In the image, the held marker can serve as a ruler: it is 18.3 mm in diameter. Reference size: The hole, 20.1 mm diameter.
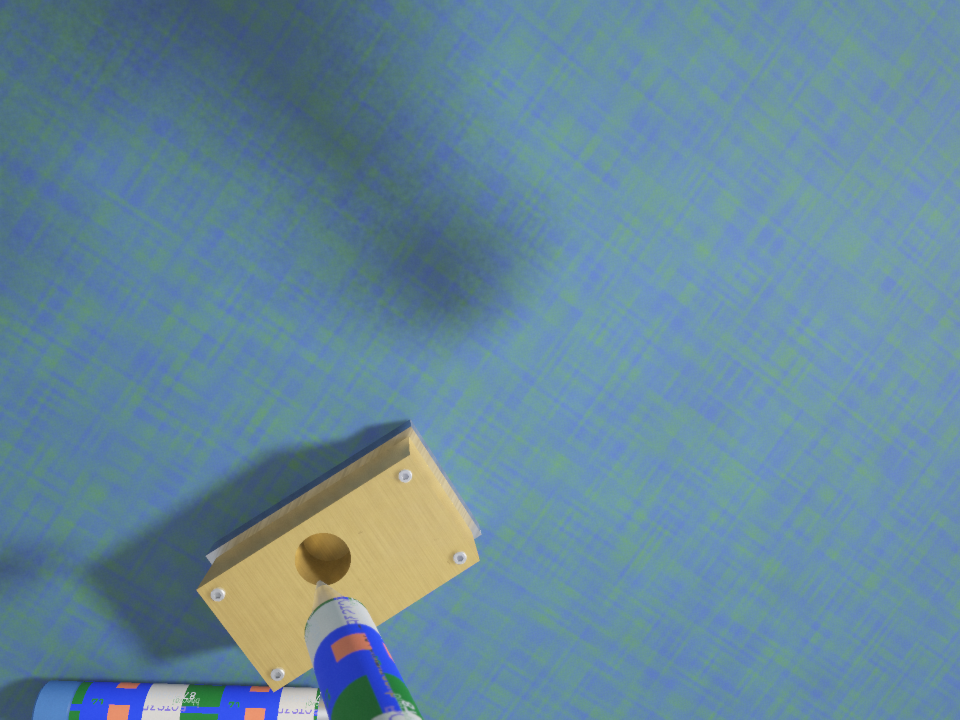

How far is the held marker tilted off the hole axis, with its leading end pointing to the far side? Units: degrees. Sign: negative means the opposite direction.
+4
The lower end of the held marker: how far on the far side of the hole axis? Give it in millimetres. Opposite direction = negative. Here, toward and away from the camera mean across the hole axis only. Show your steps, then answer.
Leading end at (319,583), hole at (323,559)
Gap along the axis ≈ 31.3 mm
Pushed straight in, it lands at (329,544)
Its miss has a component of 16.1 px to the near side
Scale that way ≈ 2.66 px/mm
Offset = 16.1 / 2.66 = 6.1 mm
Answer: -6.1
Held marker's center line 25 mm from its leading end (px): (334,620)
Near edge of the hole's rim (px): (329,533)
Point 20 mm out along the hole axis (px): (316,584)
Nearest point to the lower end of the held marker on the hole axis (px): (312,600)
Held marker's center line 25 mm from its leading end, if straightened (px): (309,623)
